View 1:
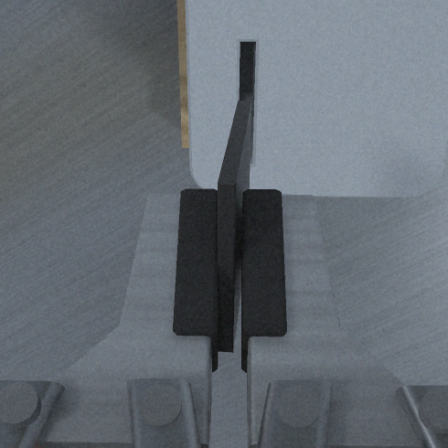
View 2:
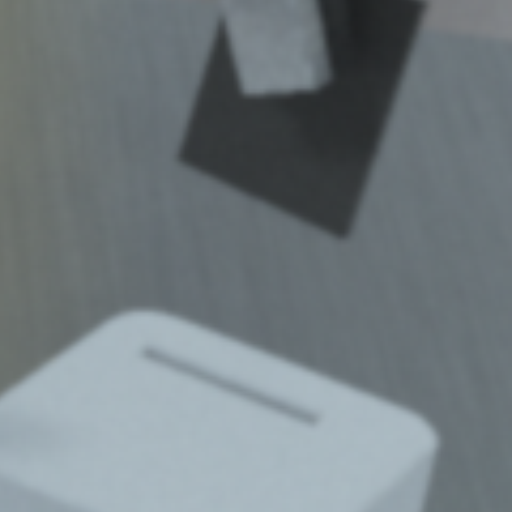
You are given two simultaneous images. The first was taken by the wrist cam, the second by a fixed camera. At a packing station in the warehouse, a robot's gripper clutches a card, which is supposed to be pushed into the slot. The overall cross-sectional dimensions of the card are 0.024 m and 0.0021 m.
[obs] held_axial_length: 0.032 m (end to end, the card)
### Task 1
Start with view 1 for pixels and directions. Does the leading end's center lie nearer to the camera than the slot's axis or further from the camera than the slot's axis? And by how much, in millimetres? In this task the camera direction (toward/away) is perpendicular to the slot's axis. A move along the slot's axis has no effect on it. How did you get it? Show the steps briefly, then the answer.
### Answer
View 1: leading end at [243, 172], slot at [246, 107]
View 2: leading end at [262, 198], slot at [228, 383]
Let g be the gap along the axis, d the offset away from view 1's camera, and s the offset to the right in view 1
s ≈ -0.9 mm
In view 1 it looks 10.4 mm out along the axis: 0.38 g + 0.93 d + 0.01 s = 10.4
In view 2 it looks 23.1 mm out along the axis: 0.88 g + 0.15 d - 0.44 s = 23.1
Solving: g = 25.7 mm, d = 0.7 mm
So: further, 0.7 mm
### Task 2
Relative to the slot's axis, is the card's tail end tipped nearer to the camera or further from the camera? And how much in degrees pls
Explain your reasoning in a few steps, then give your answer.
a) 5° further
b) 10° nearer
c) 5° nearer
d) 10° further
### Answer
Leading end at [243, 172]
30 mm back along its center line: [227, 265]
If it were straight, that would be at [245, 282]
The difference has a component of 16.7 px nearer to the camera
At about 6.5 px/mm, that's 16.7 / 6.5 = 2.6 mm
Its tail end leans asin(2.6 / 30) = 5° that way, so its leading end points further from the camera
So: c
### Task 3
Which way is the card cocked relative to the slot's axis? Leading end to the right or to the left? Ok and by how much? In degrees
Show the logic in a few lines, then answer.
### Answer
Leading end at [243, 172]
30 mm back along its center line: [227, 265]
If it were straight, that would be at [245, 282]
The difference has a component of 17.8 px to the left
At about 8.0 px/mm, that's 17.8 / 8.0 = 2.2 mm
Its tail end leans asin(2.2 / 30) = 4° that way, so its leading end points to the right
So: right, 4°
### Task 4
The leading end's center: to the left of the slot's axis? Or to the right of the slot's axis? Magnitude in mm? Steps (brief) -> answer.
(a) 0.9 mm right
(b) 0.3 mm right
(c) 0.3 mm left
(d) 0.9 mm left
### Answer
Leading end at [243, 172], slot at [246, 107]
Gap along the axis ≈ 25.5 mm
Pushed straight in, it lands at [242, 111]
Its miss has a component of 4.8 px to the left
Scale that way ≈ 5.2 px/mm
Offset = 4.8 / 5.2 = 0.9 mm
So: d
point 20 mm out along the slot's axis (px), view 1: [248, 152]
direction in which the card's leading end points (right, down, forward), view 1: [0.09, -0.48, 0.87]
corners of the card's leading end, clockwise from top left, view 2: [175, 161], [183, 157], [350, 237], [343, 241]
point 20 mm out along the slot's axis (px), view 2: [257, 243]
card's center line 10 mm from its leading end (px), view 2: [285, 126]
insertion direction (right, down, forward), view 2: [-0.16, 0.87, 0.47]
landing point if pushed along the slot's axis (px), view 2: [226, 378]
